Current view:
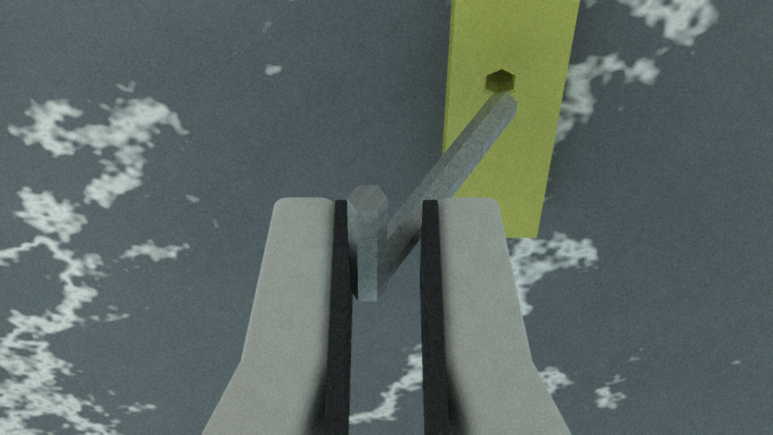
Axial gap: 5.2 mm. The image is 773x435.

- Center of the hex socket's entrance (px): (500, 83)
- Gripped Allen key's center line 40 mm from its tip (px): (372, 270)
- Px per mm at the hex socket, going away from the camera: 4.8
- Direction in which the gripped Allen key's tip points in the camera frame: [0.51, -0.62, 0.60]
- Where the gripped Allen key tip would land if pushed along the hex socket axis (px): (502, 80)
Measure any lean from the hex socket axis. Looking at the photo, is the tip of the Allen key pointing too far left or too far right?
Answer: It's pointing too far right.
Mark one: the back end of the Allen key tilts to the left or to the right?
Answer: left
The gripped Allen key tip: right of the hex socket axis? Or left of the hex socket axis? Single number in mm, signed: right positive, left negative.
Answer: 0.4
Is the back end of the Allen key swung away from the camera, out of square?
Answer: No
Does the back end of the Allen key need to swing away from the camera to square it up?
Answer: Yes
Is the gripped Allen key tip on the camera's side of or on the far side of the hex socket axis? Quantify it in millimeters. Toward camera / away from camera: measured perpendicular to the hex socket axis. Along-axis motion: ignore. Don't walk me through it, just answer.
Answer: Camera's side, 0.5 mm
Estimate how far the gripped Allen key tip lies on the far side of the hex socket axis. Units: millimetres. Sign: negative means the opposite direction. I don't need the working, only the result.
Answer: -0.5
